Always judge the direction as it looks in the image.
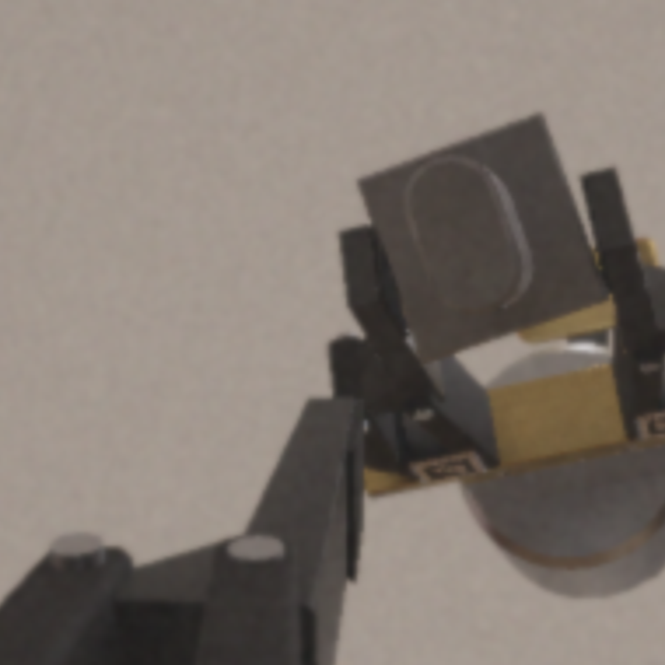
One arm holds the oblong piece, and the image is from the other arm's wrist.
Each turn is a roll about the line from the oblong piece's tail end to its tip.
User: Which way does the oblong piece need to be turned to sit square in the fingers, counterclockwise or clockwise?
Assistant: clockwise
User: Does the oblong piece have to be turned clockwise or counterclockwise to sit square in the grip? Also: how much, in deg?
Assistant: clockwise, 7 degrees
